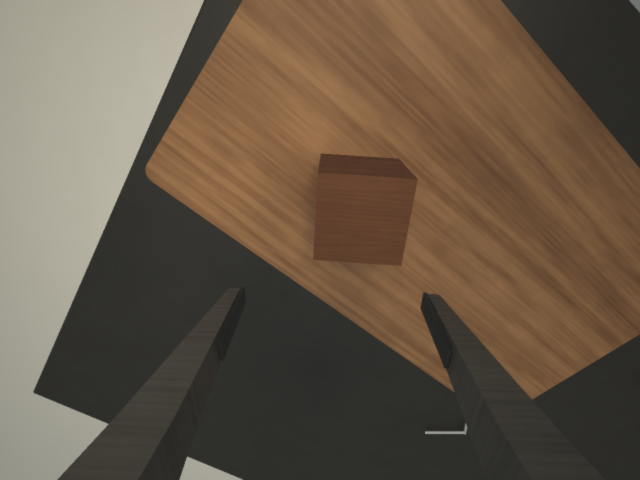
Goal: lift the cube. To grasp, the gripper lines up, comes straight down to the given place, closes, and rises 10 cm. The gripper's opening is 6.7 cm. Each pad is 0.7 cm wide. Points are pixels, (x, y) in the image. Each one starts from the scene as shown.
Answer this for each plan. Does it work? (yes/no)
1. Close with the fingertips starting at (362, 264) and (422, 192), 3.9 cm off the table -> no
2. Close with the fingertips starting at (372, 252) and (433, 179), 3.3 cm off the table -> no
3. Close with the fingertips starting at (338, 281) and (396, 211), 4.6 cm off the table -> no
